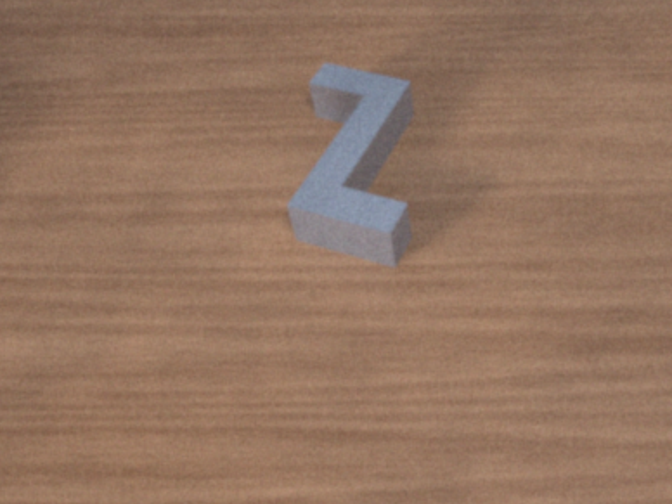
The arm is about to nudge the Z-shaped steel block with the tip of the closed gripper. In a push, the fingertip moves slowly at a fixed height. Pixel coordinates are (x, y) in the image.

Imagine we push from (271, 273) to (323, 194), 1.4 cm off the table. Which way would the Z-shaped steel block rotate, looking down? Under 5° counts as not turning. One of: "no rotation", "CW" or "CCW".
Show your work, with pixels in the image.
In the image, it goes mostly up.
The center of mass is at (357, 155). Projected to the push's height, it's at (355, 147).
The push's line passes through the center of mass.
Pushing up, through the center of mass, slides it with almost no turn.
Answer: no rotation
